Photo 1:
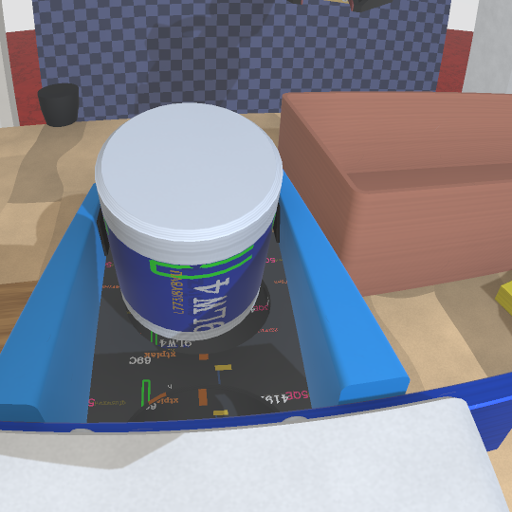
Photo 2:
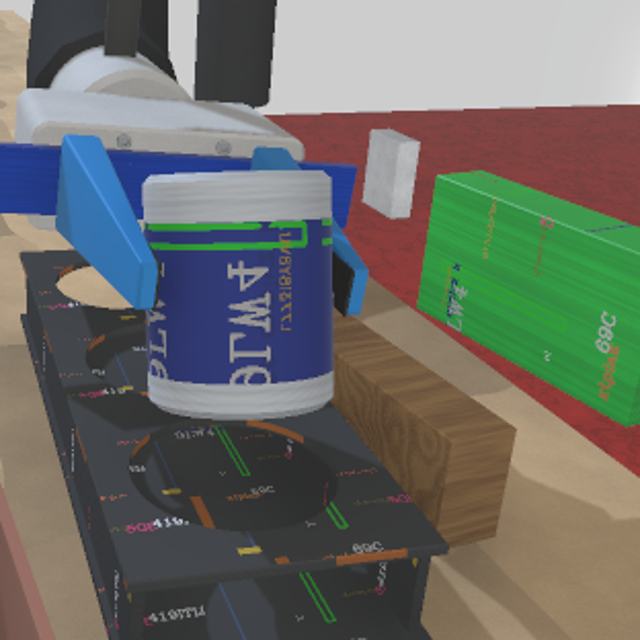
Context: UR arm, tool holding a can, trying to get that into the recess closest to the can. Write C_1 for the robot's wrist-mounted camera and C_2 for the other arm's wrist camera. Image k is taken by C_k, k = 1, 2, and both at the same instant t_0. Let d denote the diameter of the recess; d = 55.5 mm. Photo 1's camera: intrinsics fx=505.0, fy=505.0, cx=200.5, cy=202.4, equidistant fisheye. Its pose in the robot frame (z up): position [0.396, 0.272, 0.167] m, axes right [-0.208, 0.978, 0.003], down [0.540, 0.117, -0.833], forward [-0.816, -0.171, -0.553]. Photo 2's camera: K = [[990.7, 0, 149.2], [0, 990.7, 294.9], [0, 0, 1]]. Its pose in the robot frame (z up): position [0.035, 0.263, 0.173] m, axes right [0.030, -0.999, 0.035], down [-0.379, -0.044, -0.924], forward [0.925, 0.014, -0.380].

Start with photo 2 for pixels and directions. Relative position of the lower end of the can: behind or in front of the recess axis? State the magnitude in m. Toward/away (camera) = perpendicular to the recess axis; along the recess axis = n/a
behind, 0.0076 m
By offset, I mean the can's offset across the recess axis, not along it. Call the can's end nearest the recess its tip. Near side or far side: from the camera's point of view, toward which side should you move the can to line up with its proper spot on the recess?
Near side
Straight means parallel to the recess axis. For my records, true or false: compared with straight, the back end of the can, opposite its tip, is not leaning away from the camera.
False
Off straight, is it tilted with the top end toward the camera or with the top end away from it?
Top away
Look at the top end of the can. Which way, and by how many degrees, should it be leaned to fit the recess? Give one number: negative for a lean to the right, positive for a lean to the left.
-5.5°
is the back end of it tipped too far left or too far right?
left
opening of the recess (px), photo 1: x=198, y=298
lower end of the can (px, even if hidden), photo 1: x=190, y=279
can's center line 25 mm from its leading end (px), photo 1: x=189, y=238
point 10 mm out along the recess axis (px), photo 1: x=198, y=278
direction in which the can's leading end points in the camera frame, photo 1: [-0.01, 0.63, 0.77]
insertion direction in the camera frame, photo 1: [0.00, 0.83, 0.55]
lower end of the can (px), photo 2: x=240, y=401
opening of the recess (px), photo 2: x=233, y=468
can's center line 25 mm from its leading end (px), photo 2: x=238, y=307
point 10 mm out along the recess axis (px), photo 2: x=235, y=435
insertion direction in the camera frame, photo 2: [-0.03, 0.92, 0.38]
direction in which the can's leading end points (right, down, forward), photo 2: [0.03, 1.00, 0.10]
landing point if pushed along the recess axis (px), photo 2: x=236, y=453
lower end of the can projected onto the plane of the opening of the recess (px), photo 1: x=190, y=311
